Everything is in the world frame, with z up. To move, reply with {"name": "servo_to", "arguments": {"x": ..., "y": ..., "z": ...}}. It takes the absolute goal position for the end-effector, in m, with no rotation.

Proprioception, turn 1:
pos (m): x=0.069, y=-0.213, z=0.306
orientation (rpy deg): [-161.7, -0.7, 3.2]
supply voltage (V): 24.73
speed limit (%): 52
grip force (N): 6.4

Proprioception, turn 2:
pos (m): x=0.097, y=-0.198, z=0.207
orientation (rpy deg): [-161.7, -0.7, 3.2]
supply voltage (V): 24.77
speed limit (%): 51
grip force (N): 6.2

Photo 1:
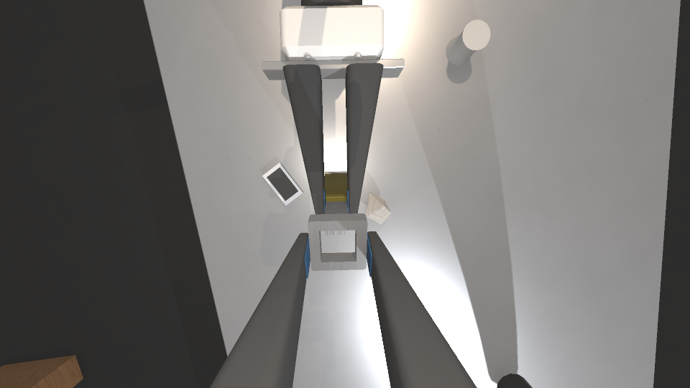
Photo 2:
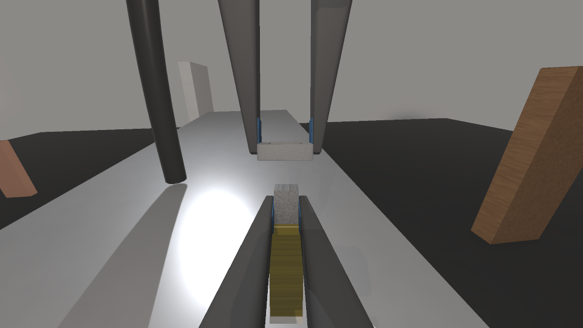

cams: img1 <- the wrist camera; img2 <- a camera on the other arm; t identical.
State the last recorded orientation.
[-161.7, -0.7, 3.2]

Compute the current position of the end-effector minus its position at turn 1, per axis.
x=0.028, y=0.015, z=-0.099

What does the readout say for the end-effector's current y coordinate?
-0.198 m
